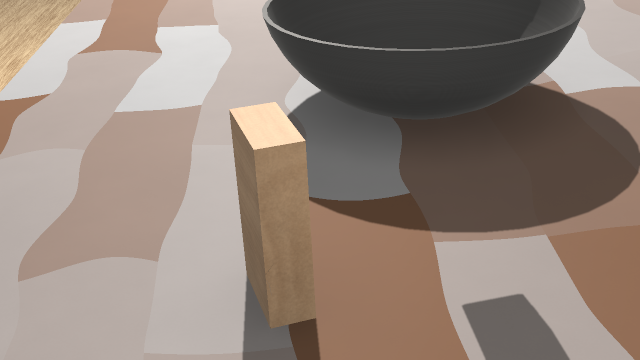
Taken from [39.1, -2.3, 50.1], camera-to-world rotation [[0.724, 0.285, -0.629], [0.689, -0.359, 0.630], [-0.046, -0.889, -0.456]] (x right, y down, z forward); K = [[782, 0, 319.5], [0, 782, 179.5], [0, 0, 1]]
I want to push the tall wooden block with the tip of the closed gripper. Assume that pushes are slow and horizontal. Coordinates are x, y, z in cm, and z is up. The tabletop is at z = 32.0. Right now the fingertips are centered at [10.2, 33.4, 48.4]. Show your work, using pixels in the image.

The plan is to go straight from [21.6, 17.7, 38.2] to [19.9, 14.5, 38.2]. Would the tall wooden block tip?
Center of mass: [272, 214]
Path: [365, 136] to [268, 153]
The push is 6.2 cm up, and the edge of the base is 0.9 cm past the center of mass.
Tipping takes table friction over about 0.1, and most tables have more.
Answer: Yes.
